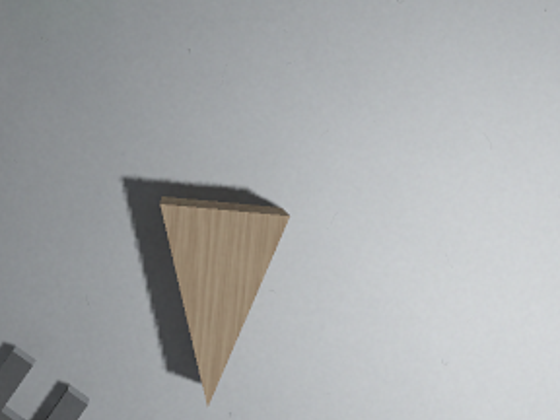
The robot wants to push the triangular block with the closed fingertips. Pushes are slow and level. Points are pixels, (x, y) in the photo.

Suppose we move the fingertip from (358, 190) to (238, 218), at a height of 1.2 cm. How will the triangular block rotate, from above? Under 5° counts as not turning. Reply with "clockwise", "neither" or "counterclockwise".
counterclockwise
